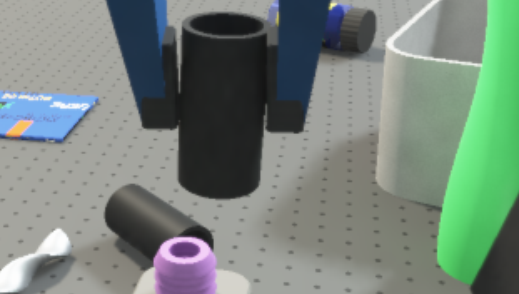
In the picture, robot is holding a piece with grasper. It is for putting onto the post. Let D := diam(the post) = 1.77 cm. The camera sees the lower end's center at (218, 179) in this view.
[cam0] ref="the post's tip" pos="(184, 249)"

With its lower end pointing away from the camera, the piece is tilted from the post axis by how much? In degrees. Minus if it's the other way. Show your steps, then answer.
Lower end at (218, 179)
30 mm back along its center line: (223, 73)
If it were straight, that would be at (217, 72)
The difference has a component of 1.0 px toward the camera
At about 1.34 px/mm, that's 1.0 / 1.34 = 0.7 mm
Its back end leans asin(0.7 / 30) = 1° that way, so its lower end points away from the camera
Answer: 1
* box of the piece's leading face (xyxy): [177, 160, 259, 200]
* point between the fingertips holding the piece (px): (222, 121)
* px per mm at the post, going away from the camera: 1.9
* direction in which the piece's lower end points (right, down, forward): [0.00, 0.92, 0.40]
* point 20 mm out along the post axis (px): (183, 185)
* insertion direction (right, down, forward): [0.05, 0.93, 0.38]
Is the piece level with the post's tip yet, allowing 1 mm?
no
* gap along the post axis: 22.8 mm
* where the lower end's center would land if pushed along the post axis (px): (218, 253)
